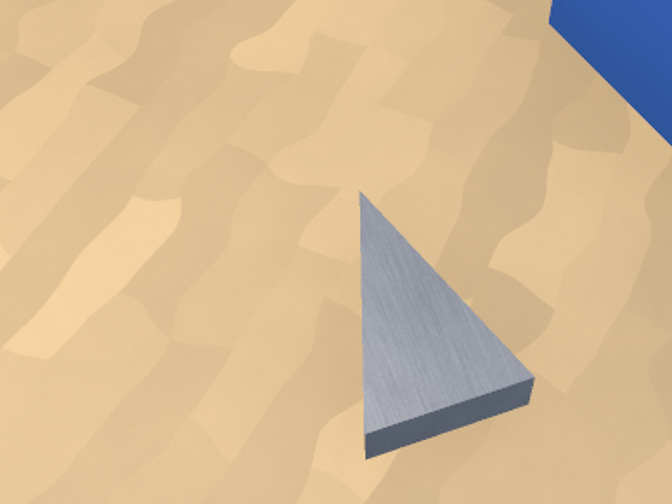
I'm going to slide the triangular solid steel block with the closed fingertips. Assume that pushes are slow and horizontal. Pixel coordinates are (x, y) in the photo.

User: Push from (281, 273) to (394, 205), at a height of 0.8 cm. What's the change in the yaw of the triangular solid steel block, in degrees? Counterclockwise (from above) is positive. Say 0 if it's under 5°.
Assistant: -17
